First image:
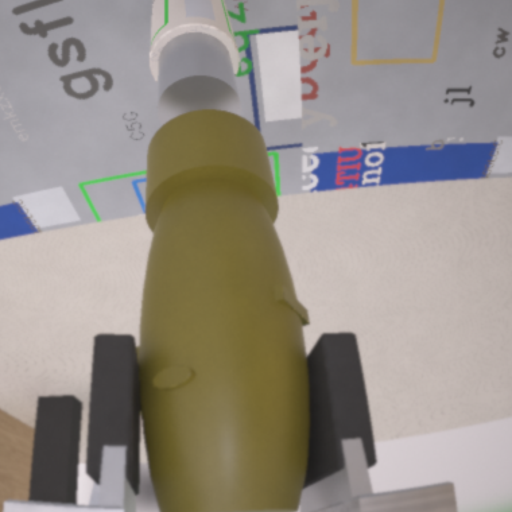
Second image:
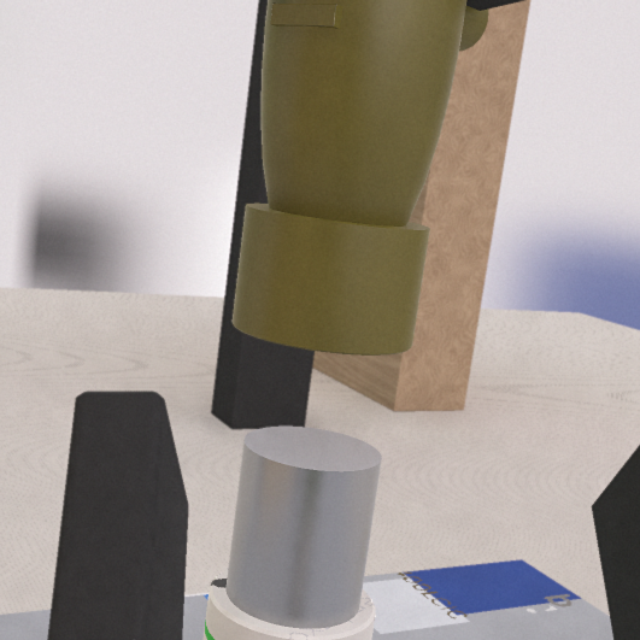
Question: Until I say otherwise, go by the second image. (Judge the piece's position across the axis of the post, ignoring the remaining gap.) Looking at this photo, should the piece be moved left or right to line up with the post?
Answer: It should be moved right.
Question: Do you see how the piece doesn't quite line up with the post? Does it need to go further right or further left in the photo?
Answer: It needs to go further right.
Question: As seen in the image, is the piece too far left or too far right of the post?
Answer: Too far left
